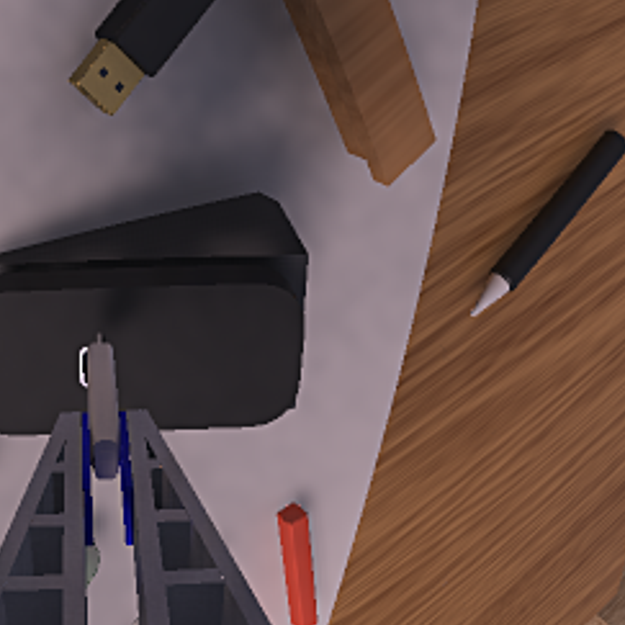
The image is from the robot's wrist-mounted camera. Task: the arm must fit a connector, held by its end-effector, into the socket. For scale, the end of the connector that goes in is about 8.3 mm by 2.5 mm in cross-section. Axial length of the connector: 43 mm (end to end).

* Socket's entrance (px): x=89, y=367
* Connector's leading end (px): x=99, y=351
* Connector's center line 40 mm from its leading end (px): x=105, y=449
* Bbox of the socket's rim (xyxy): [82, 349, 96, 384]
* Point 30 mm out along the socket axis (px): x=92, y=446
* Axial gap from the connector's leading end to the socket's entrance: 0.94 cm
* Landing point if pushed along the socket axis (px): x=98, y=329
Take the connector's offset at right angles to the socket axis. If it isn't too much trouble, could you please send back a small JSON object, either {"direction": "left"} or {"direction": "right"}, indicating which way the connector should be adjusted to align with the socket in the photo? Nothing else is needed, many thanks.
{"direction": "left"}
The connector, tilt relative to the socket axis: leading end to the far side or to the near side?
Far side
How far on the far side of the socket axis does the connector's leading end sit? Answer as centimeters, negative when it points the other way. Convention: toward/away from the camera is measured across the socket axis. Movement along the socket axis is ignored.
-0.91
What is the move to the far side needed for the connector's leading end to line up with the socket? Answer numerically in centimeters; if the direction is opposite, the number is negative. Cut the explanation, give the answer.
0.91
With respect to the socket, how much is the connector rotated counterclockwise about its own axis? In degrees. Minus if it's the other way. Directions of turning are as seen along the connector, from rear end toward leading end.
0.0
